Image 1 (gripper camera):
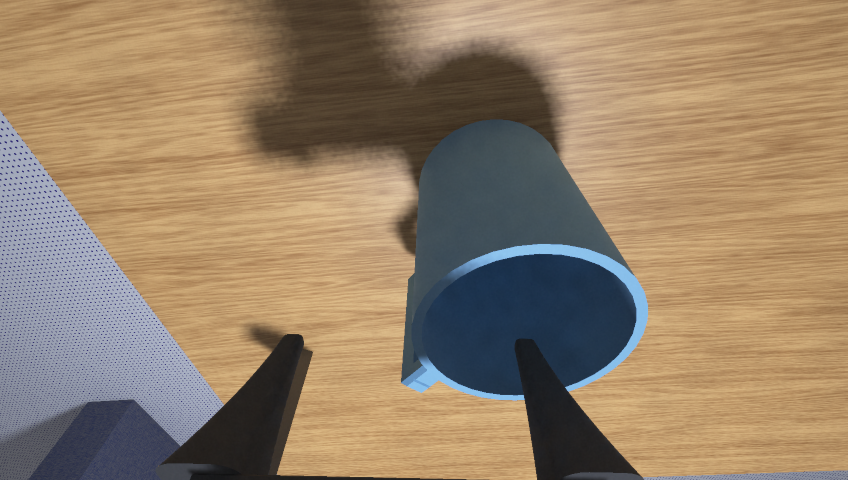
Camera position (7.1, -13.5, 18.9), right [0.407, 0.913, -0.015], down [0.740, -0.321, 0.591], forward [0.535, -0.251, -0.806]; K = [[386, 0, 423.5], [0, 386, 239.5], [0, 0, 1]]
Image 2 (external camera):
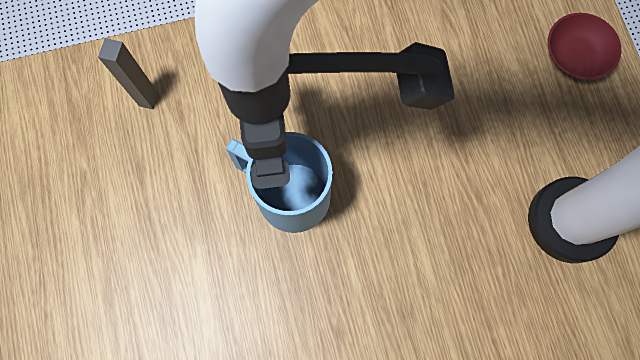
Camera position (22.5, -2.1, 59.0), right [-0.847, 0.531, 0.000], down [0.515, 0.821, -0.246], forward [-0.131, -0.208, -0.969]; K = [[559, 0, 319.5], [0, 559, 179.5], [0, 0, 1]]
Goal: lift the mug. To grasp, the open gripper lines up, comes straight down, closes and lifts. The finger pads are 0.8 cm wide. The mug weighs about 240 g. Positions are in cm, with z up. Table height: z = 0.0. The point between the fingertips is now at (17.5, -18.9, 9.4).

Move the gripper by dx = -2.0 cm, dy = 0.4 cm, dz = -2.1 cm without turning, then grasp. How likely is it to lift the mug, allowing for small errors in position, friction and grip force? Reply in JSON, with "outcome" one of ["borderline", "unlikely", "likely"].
{"outcome": "likely"}

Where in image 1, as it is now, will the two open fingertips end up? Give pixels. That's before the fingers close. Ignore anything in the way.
(297, 264) and (502, 268)
